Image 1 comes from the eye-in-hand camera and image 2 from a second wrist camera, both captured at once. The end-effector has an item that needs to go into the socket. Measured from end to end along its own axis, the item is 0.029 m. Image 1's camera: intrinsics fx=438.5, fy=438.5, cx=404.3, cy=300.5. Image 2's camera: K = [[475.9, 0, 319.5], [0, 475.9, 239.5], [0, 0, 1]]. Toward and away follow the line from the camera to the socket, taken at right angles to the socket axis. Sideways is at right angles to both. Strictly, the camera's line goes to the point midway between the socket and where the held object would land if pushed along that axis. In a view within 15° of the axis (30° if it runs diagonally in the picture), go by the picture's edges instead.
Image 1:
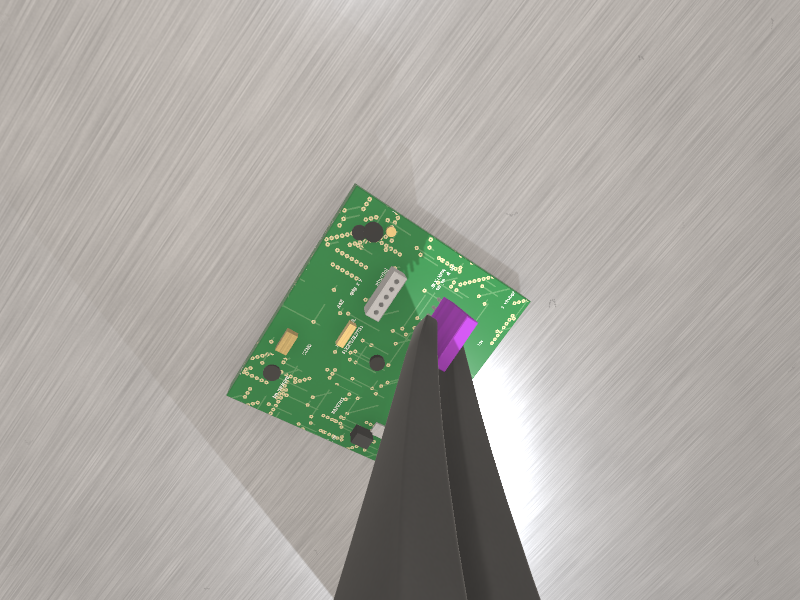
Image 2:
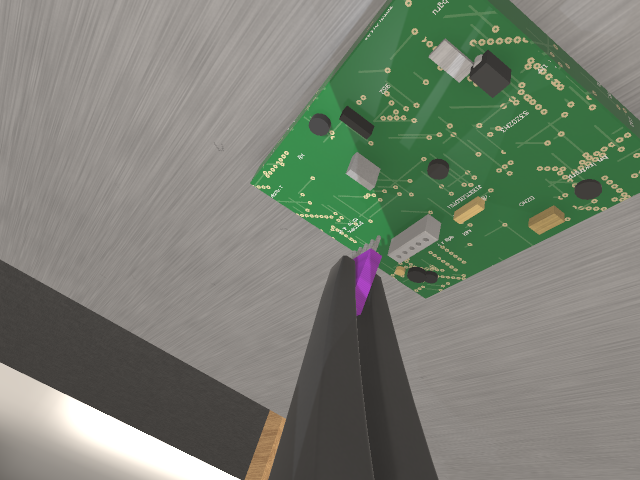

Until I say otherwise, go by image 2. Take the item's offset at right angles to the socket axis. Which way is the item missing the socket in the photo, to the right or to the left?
It's missing it to the left.
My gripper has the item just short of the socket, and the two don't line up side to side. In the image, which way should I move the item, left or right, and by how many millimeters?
Right, 14.8 mm
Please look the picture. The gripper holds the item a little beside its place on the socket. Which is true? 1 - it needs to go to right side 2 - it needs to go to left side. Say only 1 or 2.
1
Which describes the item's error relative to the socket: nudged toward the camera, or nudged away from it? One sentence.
It's nudged toward the camera.
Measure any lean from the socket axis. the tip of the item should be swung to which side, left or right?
left
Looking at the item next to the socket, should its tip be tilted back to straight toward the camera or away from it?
Its tip should be tilted back away from the camera.
